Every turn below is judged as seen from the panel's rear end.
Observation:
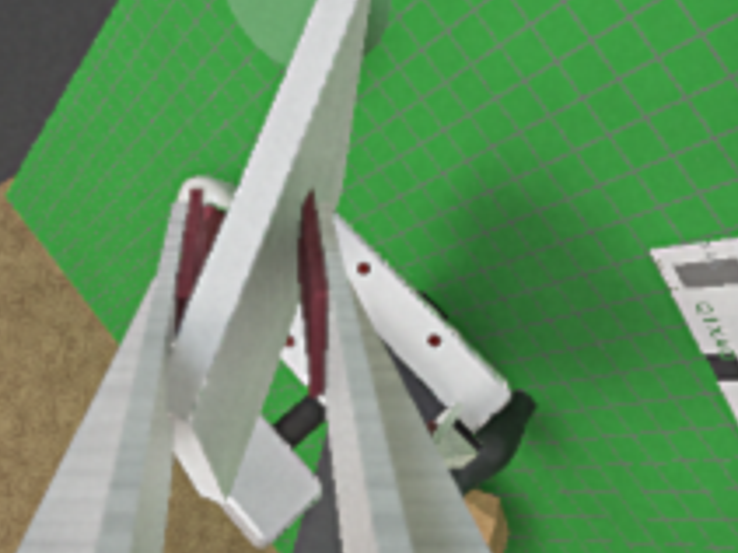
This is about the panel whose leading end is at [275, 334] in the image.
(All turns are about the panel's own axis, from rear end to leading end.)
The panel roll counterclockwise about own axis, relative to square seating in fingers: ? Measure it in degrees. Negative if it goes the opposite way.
-21
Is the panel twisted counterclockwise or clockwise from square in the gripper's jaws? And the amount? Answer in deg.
Clockwise, 21 degrees
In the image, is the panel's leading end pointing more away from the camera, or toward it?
Away
